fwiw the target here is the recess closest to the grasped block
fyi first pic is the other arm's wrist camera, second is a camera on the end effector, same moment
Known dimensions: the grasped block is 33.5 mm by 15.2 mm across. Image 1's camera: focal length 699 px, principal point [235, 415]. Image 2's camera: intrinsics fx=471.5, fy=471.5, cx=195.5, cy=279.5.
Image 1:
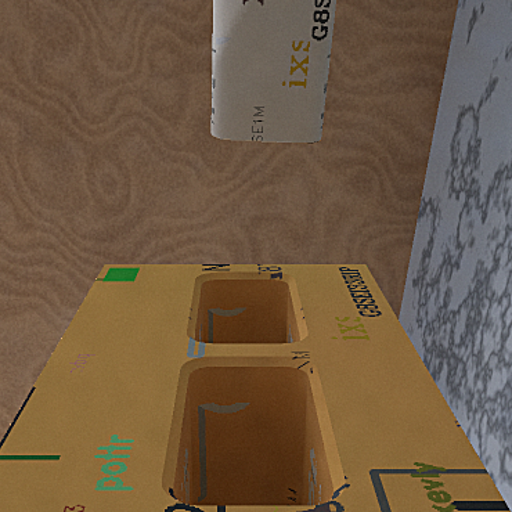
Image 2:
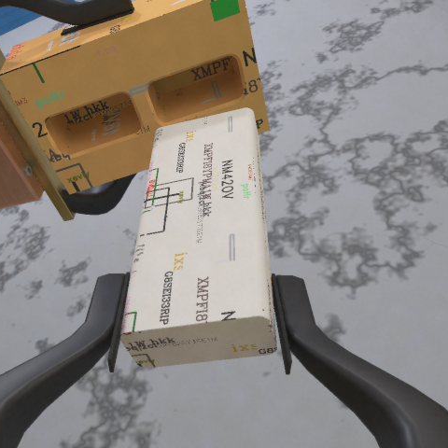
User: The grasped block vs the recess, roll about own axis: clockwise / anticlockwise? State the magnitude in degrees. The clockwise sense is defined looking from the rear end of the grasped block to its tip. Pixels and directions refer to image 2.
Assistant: Clockwise, 1°
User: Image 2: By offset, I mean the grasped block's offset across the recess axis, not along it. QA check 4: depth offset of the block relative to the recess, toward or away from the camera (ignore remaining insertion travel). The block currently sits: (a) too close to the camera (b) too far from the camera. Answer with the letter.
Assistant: b
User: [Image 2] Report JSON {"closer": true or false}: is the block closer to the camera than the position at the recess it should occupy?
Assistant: {"closer": false}
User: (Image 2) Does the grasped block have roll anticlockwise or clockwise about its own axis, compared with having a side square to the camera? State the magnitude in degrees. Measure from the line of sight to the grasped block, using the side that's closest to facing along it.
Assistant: Anticlockwise, 17°
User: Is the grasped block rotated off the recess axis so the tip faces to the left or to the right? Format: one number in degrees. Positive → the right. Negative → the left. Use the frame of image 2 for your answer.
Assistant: +9
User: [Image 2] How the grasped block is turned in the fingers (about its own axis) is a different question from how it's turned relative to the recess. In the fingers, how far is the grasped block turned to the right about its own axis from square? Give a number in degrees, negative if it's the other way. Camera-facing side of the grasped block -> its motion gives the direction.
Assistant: -15
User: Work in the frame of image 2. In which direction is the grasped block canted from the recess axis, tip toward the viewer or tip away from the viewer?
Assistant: Toward
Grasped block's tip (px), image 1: [264, 109]
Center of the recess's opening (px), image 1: [246, 303]
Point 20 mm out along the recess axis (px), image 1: [247, 185]
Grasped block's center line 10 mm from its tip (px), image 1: [269, 37]
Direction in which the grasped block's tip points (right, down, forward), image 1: [-0.04, 0.79, 0.61]
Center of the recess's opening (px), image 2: [196, 91]
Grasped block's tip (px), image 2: [207, 137]
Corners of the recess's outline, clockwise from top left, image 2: [145, 85], [236, 54], [245, 97], [160, 126]
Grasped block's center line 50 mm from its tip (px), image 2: [202, 241]
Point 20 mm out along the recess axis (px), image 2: [202, 115]
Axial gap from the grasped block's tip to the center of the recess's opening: 3.1 cm
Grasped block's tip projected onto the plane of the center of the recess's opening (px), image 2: [197, 98]
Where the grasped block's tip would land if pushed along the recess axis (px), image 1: [261, 303]
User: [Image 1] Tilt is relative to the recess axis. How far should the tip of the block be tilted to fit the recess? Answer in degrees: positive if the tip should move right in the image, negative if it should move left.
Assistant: +2°
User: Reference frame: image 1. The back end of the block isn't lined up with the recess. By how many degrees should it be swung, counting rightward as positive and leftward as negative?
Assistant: -2°
